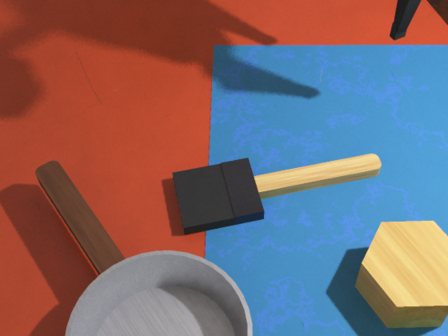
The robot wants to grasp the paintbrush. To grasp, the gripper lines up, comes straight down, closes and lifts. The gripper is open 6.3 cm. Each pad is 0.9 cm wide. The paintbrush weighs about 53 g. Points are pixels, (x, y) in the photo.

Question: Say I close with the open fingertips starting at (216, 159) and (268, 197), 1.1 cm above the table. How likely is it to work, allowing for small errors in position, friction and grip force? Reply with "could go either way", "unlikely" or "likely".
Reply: could go either way
